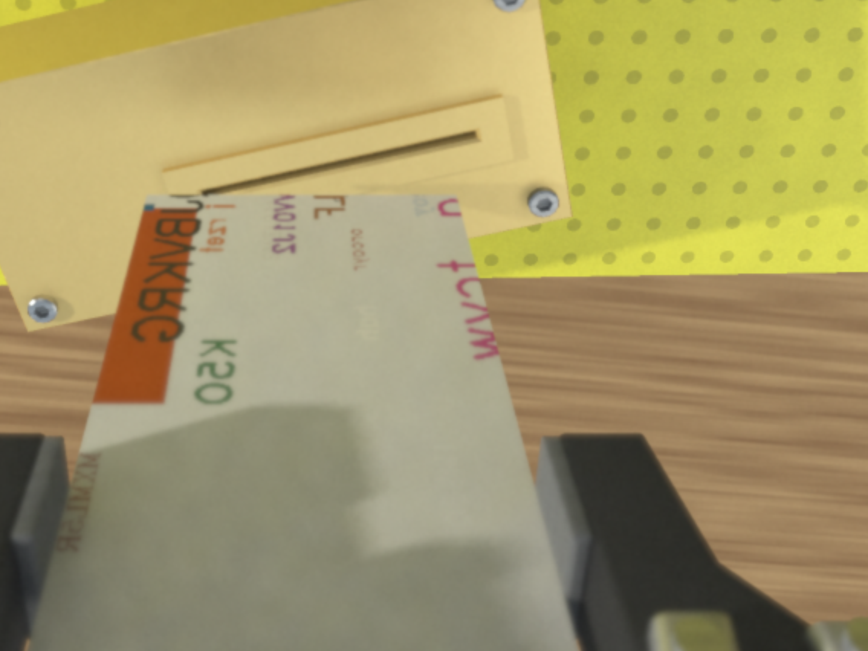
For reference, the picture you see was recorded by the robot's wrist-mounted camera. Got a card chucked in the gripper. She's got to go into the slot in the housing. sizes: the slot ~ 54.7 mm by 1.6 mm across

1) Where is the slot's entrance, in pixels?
(338, 166)
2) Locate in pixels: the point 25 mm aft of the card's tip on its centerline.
(301, 286)
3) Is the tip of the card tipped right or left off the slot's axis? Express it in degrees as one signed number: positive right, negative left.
1
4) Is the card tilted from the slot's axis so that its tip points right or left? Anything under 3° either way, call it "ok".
ok
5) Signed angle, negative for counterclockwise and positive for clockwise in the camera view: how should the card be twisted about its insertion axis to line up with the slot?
-13°
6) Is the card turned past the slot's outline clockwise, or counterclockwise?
clockwise
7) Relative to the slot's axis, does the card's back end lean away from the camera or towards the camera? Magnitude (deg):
3° away
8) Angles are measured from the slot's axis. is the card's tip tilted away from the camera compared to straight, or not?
no
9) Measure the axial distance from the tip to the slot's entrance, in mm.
18
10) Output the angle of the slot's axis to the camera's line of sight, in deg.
29
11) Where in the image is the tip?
(301, 196)
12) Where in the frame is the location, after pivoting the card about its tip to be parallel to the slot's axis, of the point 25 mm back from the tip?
(304, 280)
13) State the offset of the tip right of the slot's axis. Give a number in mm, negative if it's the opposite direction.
-7
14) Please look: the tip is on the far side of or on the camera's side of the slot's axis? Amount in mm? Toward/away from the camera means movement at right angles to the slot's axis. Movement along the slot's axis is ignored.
4 mm to the camera's side
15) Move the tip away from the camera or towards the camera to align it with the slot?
away
